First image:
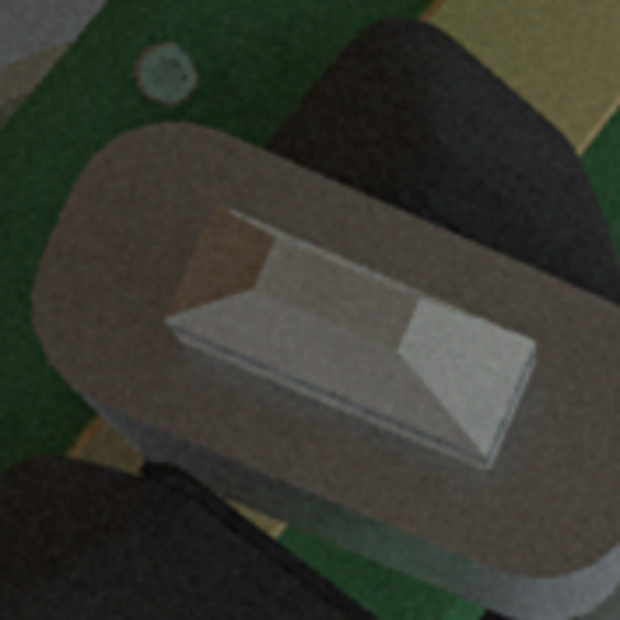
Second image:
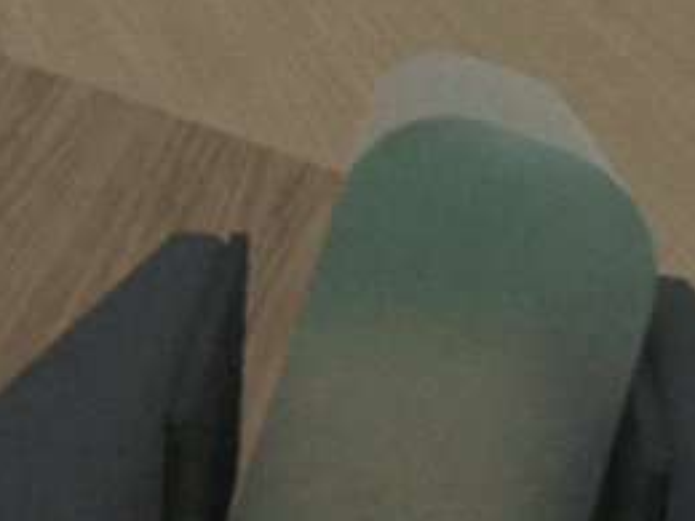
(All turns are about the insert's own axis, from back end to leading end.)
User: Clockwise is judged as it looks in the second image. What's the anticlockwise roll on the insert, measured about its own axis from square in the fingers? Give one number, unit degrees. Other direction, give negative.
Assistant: -14
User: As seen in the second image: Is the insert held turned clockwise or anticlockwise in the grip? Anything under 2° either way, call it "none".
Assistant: Clockwise
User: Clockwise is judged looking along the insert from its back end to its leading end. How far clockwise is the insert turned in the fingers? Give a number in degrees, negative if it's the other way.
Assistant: 14
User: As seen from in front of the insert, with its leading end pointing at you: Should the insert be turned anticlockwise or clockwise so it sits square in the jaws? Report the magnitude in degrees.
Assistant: Clockwise, 14°
